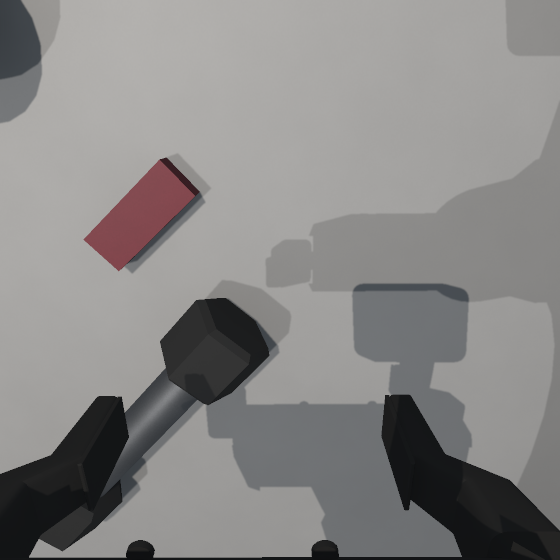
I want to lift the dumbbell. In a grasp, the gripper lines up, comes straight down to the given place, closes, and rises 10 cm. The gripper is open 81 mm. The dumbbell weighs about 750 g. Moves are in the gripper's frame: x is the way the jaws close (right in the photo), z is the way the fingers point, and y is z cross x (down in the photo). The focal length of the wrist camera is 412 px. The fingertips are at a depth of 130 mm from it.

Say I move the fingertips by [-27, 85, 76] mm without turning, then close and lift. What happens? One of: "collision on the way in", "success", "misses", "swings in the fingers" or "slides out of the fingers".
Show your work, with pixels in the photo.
Open fingertips: [149, 448] and [292, 447]
Their height above the table: 24 mm
Way in: a finger hits the dumbbell at [127, 450].
Answer: collision on the way in

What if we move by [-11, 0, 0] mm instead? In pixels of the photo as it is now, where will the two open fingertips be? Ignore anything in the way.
[91, 417] and [347, 415]

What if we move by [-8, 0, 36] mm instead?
[138, 356] and [342, 355]
